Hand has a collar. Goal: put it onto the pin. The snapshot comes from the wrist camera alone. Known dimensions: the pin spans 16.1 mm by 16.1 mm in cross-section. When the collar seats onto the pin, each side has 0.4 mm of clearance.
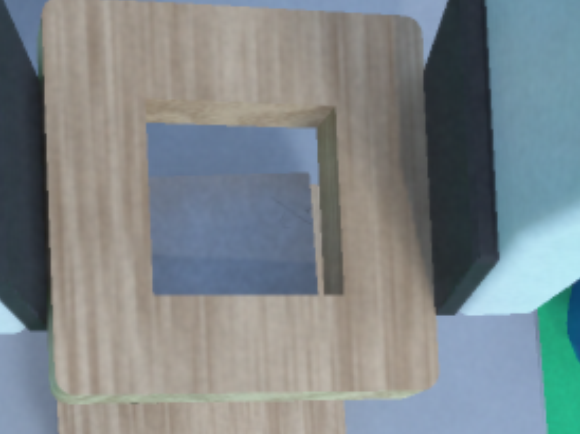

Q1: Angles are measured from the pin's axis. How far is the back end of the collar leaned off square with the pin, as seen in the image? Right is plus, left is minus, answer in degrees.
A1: 5°
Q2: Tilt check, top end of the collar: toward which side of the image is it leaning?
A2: Right
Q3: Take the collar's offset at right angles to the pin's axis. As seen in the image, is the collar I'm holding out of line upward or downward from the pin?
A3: upward
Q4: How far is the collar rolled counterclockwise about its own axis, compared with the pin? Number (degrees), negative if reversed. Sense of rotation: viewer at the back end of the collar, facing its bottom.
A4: -2
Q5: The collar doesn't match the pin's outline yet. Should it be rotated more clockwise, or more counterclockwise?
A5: It should be rotated more counterclockwise.
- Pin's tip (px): (230, 260)
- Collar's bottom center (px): (231, 217)
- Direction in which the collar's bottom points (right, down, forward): [-0.25, 0.05, 0.97]
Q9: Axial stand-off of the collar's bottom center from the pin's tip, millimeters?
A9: Unclear when looking along the axis: about 0 to 14 mm. A side view would help.
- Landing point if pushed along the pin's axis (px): (229, 221)
